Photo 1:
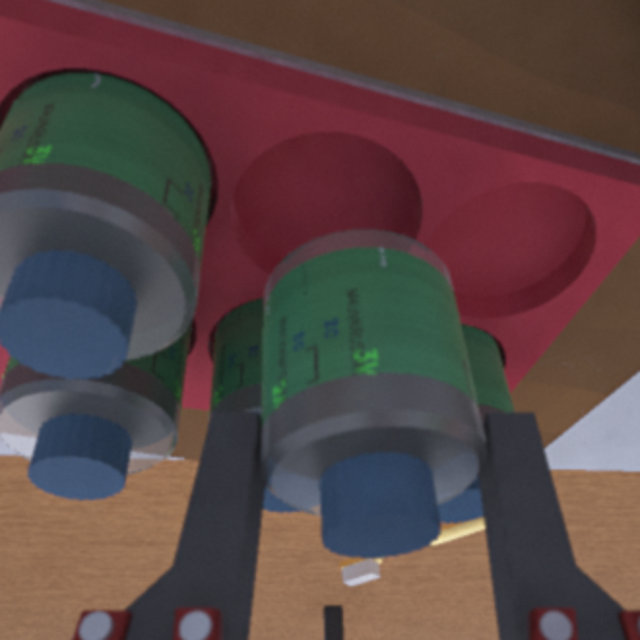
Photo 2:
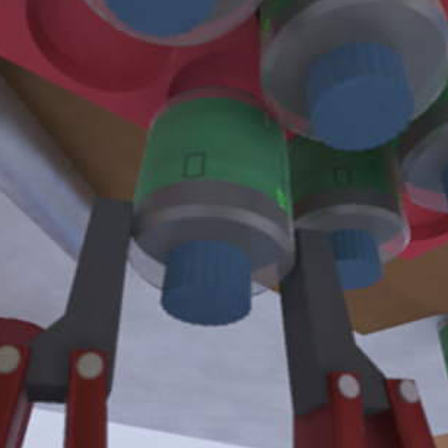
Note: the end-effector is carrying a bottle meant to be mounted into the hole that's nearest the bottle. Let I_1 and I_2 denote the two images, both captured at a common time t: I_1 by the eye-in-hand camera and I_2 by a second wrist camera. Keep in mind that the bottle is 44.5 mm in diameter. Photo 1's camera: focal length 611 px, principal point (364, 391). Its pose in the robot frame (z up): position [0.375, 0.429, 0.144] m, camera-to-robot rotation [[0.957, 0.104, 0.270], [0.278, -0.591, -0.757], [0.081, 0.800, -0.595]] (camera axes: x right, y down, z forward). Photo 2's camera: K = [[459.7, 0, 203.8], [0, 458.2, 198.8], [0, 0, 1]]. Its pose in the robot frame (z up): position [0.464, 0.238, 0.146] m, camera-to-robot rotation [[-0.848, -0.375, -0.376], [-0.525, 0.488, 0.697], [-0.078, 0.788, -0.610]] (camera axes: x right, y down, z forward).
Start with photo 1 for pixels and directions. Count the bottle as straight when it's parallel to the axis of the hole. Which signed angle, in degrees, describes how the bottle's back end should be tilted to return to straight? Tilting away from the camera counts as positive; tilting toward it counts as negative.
-3°

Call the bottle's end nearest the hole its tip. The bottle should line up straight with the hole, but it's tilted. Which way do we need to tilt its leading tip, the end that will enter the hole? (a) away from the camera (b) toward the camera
a

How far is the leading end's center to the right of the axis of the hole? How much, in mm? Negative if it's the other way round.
6

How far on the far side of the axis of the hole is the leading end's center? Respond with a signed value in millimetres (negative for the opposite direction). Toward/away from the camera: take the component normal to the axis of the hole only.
5

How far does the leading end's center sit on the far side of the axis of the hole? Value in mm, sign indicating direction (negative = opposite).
5

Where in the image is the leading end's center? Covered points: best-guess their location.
(358, 296)

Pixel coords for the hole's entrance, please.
(328, 220)

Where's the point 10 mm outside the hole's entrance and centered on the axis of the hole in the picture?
(330, 246)

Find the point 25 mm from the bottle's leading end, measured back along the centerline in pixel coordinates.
(366, 381)

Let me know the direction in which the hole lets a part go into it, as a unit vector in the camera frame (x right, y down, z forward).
[-0.08, -0.80, 0.59]

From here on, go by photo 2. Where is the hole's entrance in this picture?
(232, 107)

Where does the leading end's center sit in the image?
(217, 138)

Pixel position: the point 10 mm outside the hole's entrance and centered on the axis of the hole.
(231, 125)

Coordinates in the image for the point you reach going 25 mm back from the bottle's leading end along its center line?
(213, 196)

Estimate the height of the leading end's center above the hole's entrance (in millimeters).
23

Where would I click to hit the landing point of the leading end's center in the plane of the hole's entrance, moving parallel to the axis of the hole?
(220, 93)

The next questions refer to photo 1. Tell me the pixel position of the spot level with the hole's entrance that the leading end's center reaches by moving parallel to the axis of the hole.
(351, 234)

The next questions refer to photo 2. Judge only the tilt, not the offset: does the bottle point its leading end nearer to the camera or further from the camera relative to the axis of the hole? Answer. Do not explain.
further

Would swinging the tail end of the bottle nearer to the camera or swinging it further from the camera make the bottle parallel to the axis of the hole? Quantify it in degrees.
3 degrees further
